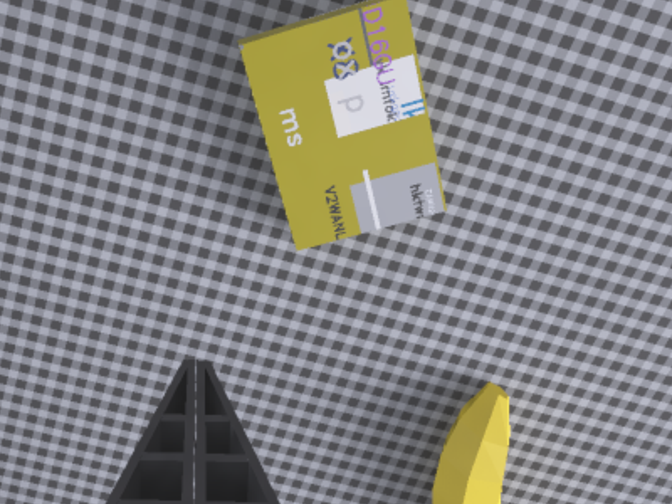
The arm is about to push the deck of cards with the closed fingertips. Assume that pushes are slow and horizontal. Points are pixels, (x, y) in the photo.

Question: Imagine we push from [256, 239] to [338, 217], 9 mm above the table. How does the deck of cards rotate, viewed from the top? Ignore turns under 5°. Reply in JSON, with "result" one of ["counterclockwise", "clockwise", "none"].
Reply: {"result": "counterclockwise"}
